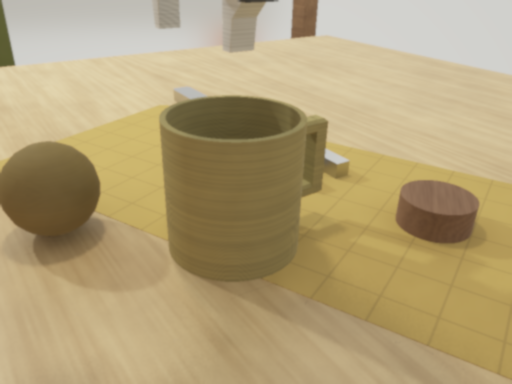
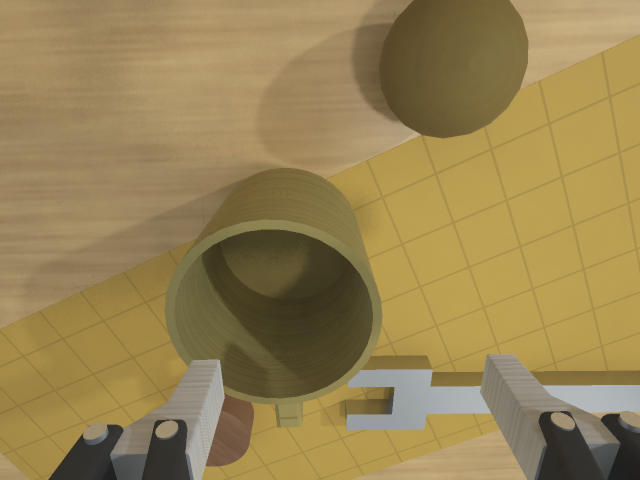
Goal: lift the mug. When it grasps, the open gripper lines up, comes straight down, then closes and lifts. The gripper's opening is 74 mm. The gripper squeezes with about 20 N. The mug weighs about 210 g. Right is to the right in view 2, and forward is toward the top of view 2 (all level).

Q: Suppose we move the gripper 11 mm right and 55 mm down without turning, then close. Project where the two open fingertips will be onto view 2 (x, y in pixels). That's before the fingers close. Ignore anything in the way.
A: [277, 285] and [457, 281]

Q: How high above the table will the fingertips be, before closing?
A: 67 mm

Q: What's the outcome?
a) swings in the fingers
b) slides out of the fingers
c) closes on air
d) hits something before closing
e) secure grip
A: e

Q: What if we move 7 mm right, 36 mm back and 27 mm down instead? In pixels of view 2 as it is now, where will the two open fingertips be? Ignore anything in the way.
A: [264, 404] and [458, 400]

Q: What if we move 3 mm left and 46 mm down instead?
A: [240, 296] and [430, 293]

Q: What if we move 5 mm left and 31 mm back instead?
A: [214, 457] and [451, 452]

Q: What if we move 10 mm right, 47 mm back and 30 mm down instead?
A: [273, 421] and [459, 417]

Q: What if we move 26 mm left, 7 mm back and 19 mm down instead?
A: [158, 355] and [380, 351]

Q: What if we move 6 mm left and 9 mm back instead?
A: [202, 405] and [456, 399]
